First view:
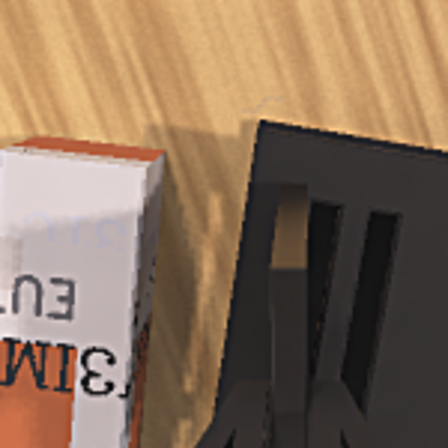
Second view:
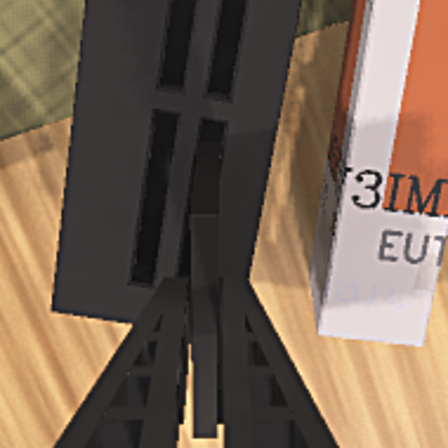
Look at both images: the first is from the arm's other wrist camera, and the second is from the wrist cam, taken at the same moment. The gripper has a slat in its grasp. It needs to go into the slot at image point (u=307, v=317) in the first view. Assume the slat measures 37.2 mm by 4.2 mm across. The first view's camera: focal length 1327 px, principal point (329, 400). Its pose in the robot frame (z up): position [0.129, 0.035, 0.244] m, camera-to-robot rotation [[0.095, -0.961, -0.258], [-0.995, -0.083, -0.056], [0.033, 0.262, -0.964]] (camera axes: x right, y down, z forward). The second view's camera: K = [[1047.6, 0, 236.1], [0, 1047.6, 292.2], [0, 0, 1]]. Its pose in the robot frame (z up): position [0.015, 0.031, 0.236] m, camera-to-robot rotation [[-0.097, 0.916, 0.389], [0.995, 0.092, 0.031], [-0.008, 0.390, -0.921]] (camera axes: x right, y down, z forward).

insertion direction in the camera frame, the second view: [0.01, -0.39, 0.92]
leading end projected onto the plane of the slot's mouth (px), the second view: (209, 226)
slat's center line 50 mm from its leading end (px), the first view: (290, 396)

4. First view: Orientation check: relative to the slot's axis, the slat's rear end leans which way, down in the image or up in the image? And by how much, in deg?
down, 4°

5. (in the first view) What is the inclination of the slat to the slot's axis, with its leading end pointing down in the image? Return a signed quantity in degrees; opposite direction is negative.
-4
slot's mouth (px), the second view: (199, 209)
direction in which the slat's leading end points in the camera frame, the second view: [-0.01, -0.33, 0.95]
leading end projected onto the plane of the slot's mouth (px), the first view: (294, 294)

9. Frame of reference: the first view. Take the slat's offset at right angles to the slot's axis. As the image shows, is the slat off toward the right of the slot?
No

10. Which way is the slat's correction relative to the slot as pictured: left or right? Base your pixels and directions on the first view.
Right

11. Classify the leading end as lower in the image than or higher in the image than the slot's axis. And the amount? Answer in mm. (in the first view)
higher, 3.8 mm

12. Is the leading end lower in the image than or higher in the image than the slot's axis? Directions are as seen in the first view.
higher
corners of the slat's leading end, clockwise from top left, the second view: (198, 141), (219, 141), (219, 314), (199, 314)
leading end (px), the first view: (294, 297)

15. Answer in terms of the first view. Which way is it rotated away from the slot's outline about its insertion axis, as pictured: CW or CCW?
CCW
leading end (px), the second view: (209, 230)

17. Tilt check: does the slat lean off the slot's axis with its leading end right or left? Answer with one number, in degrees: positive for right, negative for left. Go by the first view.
1
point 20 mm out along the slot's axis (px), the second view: (195, 242)
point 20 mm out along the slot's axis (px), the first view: (309, 343)
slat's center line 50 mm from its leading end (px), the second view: (205, 313)
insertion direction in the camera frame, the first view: [-0.03, -0.26, 0.96]
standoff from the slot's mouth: 2.3 mm

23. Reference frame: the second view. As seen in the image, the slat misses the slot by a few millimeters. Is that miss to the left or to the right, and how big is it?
To the right, 2.4 mm

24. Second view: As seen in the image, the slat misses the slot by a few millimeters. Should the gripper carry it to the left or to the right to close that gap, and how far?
To the left, 2.4 mm
